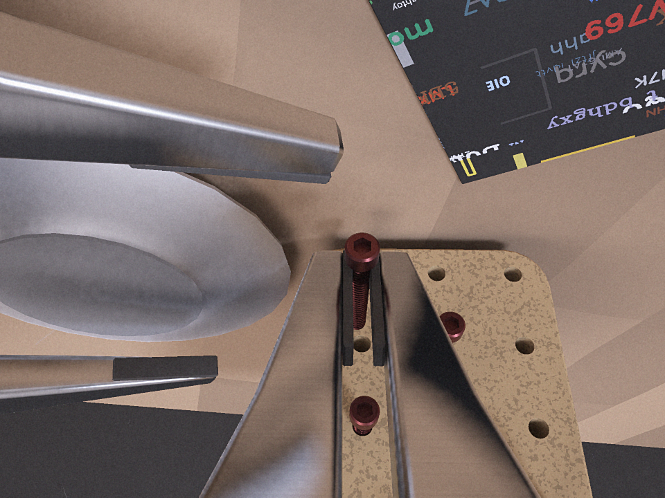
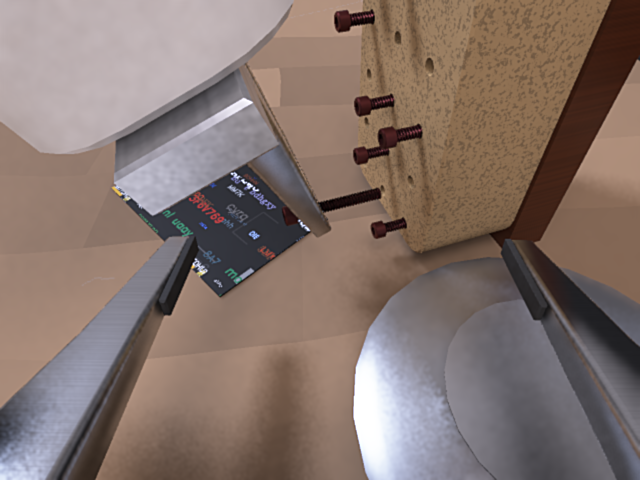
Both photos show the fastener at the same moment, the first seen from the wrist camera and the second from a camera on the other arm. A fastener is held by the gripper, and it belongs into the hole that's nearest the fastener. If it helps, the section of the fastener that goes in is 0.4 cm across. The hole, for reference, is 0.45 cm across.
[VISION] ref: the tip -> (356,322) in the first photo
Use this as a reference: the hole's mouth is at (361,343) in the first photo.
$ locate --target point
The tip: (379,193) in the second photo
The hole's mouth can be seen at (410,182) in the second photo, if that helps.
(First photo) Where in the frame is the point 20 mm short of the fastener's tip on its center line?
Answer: (359,279)

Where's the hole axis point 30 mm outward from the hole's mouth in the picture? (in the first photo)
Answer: (367,284)

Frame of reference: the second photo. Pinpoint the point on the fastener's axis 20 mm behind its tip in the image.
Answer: (320,207)

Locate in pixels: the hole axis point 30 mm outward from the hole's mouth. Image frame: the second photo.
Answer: (325,202)

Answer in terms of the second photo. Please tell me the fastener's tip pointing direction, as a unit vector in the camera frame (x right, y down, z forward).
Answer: [0.95, -0.25, 0.20]

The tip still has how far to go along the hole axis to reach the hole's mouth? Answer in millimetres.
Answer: 12.0 mm

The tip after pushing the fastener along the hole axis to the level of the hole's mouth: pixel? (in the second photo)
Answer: (412,184)

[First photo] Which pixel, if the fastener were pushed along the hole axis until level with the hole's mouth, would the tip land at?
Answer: (355,343)

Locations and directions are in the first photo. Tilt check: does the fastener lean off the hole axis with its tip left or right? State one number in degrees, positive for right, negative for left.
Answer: 0

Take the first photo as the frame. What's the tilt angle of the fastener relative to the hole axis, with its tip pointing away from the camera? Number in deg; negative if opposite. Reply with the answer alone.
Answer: 0
